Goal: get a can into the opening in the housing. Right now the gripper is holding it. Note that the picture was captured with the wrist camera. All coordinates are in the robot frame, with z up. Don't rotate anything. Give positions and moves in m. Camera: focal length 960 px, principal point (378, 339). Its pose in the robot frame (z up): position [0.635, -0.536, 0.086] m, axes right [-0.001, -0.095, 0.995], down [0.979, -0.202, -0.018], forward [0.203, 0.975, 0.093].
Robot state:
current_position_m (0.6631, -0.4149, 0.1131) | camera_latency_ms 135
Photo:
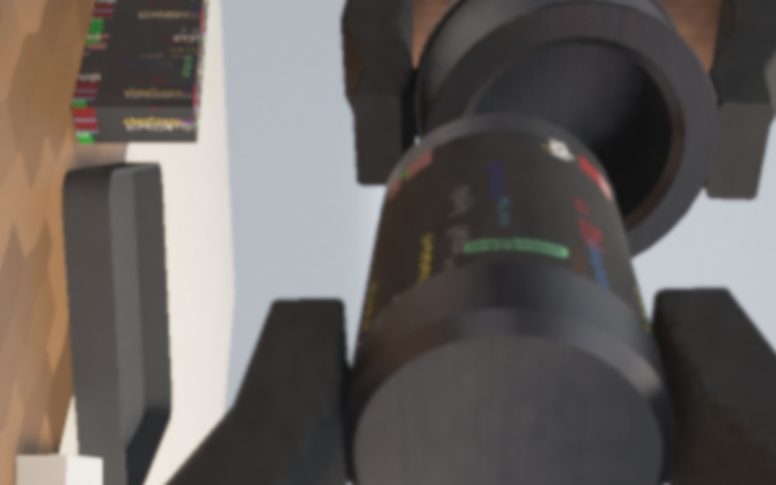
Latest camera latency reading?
135 ms
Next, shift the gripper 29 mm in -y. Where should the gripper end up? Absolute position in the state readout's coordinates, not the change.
(0.6631, -0.4439, 0.1131)
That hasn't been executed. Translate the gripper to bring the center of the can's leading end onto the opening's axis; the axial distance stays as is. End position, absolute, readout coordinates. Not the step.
(0.6627, -0.4169, 0.1295)
